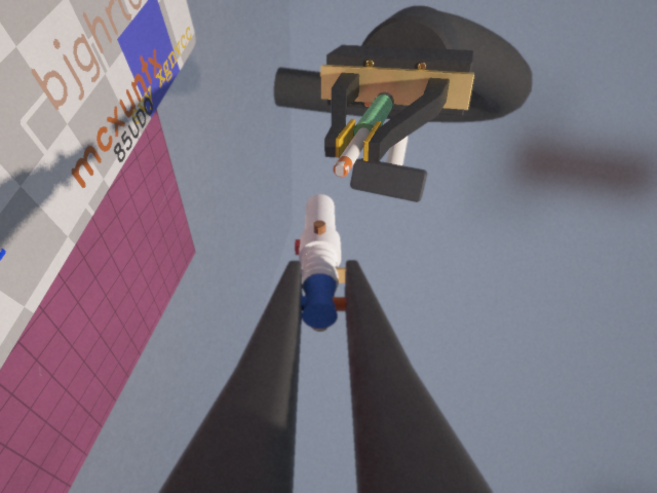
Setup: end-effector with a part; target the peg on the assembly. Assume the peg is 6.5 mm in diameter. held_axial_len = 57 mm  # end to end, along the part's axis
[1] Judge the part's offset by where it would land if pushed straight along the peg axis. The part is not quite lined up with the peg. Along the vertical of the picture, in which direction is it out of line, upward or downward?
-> Downward

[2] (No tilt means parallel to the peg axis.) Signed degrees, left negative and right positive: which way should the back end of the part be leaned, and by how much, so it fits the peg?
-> -18°

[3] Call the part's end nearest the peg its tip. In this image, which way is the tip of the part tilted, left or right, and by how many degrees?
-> Left, 18 degrees

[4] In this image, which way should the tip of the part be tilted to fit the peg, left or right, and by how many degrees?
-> Right, 18 degrees

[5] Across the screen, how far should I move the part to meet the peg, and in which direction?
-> 2.3 mm to the right

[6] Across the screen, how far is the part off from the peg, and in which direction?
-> 2.3 mm to the left
